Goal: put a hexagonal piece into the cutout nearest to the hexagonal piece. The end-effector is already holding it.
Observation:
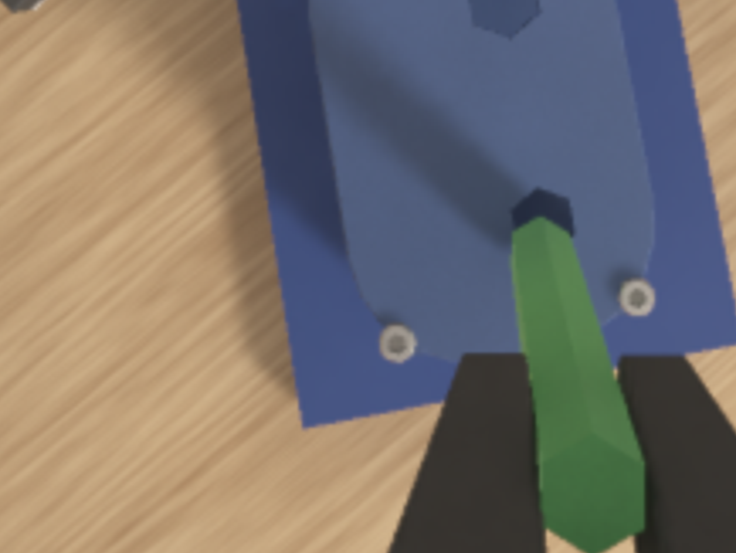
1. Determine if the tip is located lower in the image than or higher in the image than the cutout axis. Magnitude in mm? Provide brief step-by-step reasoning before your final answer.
Tip at (540, 250), cutout at (543, 221)
Gap along the axis ≈ 3.7 mm
Pushed straight in, it lands at (538, 245)
Its miss has a component of 23.1 px toward the bottom of the picture
Scale that way ≈ 6.74 px/mm
Offset = 23.1 / 6.74 = 3.4 mm
Answer: lower, 3.4 mm

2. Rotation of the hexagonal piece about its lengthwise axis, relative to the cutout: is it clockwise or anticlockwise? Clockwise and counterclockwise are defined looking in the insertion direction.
clockwise

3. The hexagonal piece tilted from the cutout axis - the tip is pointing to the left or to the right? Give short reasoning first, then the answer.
Tip at (540, 250)
50 mm back along its center line: (563, 357)
If it were straight, that would be at (579, 355)
The difference has a component of 16.2 px to the left
At about 8.84 px/mm, that's 16.2 / 8.84 = 1.8 mm
Its rear end leans asin(1.8 / 50) = 2° that way, so its tip points to the right
Answer: right
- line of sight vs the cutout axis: 13°
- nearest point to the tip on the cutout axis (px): (545, 227)
